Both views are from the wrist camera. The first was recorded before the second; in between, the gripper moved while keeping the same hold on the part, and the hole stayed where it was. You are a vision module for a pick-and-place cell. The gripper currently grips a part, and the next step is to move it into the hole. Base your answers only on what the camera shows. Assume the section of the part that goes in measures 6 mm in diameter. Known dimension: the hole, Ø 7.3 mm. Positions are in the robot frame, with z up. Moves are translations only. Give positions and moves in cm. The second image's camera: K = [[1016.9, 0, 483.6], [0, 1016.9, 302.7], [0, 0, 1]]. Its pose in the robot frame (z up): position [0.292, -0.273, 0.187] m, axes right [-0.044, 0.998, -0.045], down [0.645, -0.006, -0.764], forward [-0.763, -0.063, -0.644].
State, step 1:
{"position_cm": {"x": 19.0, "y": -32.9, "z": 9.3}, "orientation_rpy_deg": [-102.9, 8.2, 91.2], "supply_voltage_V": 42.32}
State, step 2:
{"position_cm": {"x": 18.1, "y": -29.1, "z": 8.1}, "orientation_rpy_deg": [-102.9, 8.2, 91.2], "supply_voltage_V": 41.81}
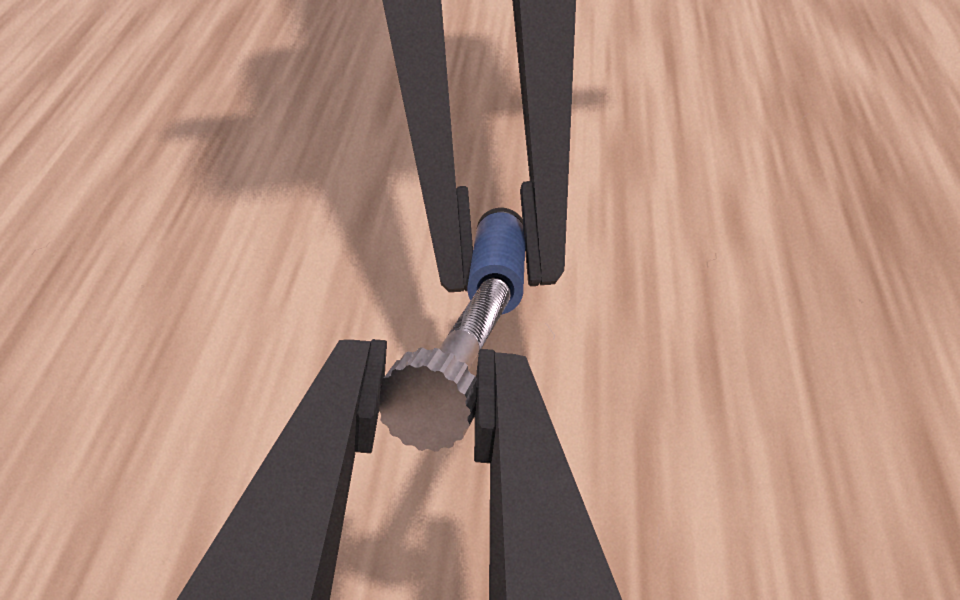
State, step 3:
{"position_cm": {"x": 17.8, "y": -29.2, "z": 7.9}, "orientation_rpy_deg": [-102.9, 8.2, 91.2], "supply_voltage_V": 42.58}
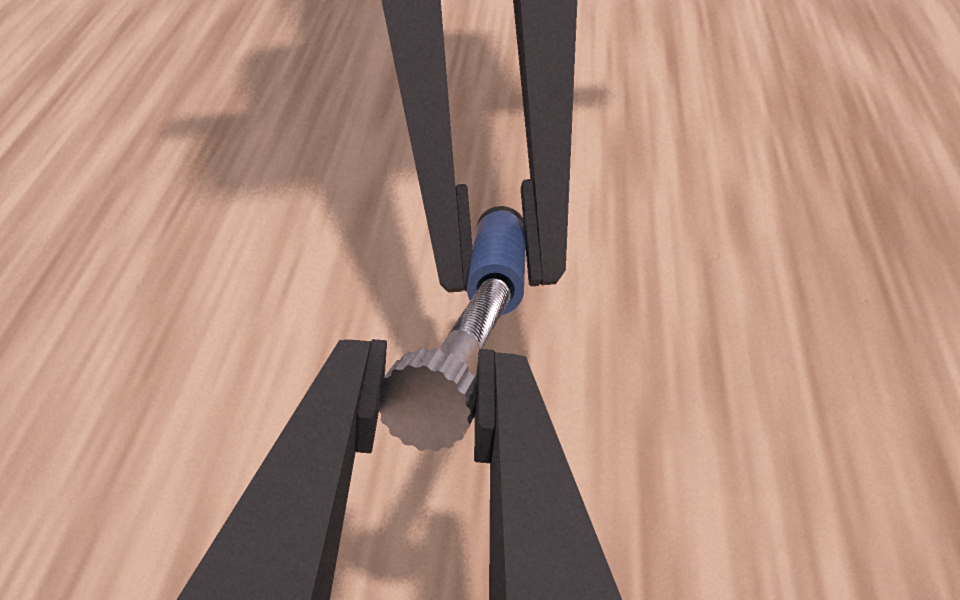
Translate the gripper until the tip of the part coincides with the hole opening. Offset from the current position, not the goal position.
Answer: {"x": -0.5, "y": 0.0, "z": -0.4}
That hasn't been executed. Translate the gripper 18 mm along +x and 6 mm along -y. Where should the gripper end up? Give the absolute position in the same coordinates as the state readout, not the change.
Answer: {"x": 19.6, "y": -29.8, "z": 7.9}
